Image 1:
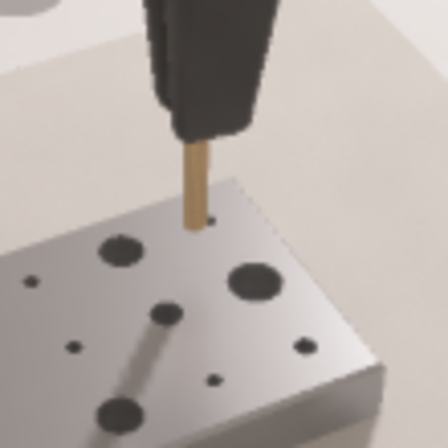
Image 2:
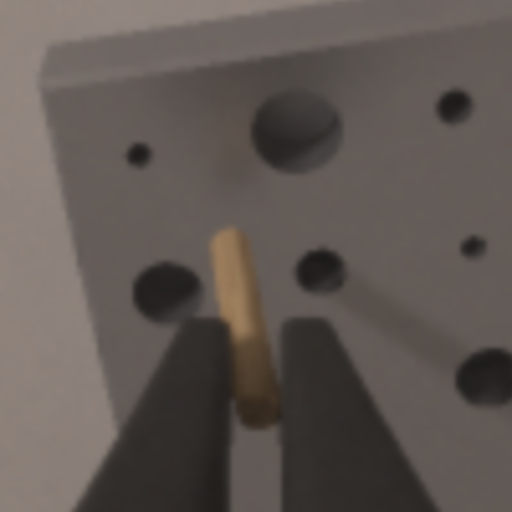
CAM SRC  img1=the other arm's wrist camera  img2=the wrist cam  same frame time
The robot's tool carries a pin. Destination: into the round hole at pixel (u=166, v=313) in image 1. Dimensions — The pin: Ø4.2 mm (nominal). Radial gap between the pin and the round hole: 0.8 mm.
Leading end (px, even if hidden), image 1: (194, 225)
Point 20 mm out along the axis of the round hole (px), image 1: (167, 226)
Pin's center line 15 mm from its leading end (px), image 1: (196, 163)
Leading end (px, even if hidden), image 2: (230, 243)
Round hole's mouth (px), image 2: (320, 272)
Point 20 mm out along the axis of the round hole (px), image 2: (327, 360)
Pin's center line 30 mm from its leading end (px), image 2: (257, 397)
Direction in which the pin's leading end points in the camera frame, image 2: [-0.10, -0.26, 0.96]
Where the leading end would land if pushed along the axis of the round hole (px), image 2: (231, 206)
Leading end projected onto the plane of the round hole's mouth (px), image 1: (193, 265)
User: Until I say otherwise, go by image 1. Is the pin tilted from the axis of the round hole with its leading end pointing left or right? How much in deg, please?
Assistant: 0°
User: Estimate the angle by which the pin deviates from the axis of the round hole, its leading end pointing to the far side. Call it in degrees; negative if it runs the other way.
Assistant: 6
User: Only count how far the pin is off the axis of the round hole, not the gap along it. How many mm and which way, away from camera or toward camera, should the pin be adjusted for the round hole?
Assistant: 12.1 mm toward the camera.
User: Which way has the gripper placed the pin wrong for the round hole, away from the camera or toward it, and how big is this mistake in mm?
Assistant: Away from the camera, 12.1 mm.
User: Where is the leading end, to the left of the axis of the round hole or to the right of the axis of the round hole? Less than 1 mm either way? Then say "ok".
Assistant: Right
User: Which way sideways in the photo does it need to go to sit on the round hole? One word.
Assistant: left
